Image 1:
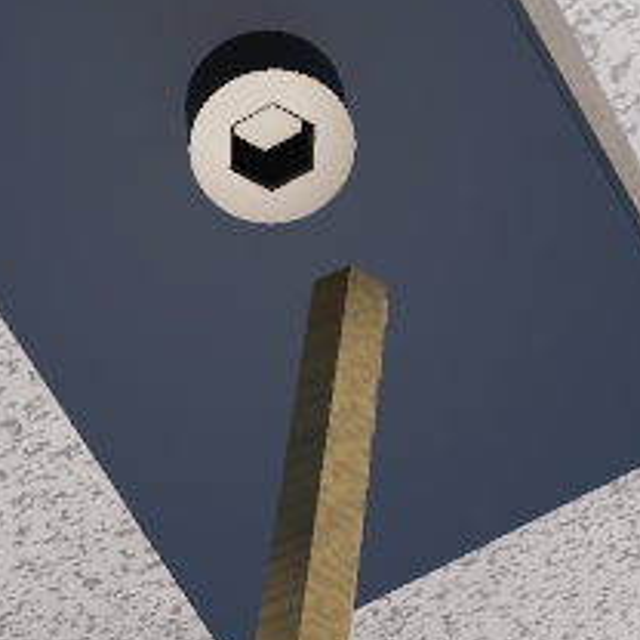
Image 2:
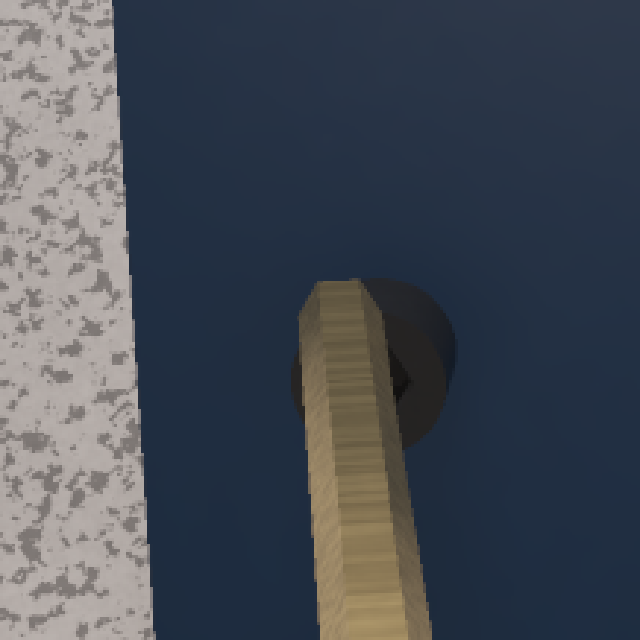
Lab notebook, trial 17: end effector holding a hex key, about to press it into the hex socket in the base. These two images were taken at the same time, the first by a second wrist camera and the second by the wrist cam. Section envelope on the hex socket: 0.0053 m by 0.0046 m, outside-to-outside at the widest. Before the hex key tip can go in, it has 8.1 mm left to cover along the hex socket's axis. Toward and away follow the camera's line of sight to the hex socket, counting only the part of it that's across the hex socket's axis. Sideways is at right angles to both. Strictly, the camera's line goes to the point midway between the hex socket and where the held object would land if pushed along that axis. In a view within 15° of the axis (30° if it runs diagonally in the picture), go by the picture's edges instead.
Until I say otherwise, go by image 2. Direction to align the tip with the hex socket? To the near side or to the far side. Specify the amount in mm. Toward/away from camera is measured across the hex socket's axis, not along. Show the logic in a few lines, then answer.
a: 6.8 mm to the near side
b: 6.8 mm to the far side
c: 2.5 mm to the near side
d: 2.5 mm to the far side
Image 2: tip at (339, 312), hex socket at (368, 384)
Image 1: tip at (350, 299), hex socket at (272, 147)
Let g be the gap along the axis, d the offset away from image 2's camera, and s the offset to the right in image 2
s ≈ -3.3 mm
In image 2 it looks -3.5 mm out along the axis: 0.36 g + 0.93 d + 0.02 s = -3.5
In image 1 it looks 9.6 mm out along the axis: 0.39 g - 0.92 d - 0.06 s = 9.6
Solving: g = 8.0 mm, d = -6.8 mm
So: b
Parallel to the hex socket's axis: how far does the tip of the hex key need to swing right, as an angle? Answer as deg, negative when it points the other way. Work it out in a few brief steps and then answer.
Tip at (339, 312)
30 mm back along its center line: (361, 505)
If it were straight, that would be at (256, 498)
The difference has a component of 99.8 px right
At about 20.04 px/mm, that's 99.8 / 20.04 = 5.0 mm
Its back end leans asin(5.0 / 30) = 10° that way, so its tip points left
So: 10
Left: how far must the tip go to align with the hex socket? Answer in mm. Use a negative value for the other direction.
-3.3
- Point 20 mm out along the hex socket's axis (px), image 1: (298, 288)
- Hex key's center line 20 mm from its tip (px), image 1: (324, 484)
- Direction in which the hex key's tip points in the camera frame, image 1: [0.16, -0.44, 0.89]
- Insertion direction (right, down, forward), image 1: [0.00, -0.38, 0.93]
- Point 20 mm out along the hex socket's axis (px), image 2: (323, 501)
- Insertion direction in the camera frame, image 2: [0.00, -0.28, 0.96]
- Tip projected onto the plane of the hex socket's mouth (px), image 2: (357, 272)
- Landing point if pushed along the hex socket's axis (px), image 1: (337, 242)
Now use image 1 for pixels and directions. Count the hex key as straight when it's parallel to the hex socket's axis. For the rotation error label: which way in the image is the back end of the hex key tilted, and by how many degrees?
Left, 10°
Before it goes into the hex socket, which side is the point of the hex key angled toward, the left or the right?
It's angled toward the right.
